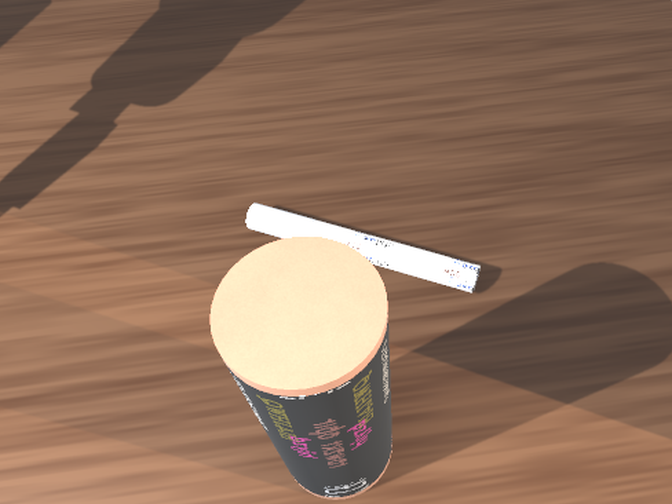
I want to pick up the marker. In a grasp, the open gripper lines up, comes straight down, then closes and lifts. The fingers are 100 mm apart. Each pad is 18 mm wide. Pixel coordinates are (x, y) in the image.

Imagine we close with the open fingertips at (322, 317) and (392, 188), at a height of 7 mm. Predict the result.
It's held firmly, and lifts cleanly.
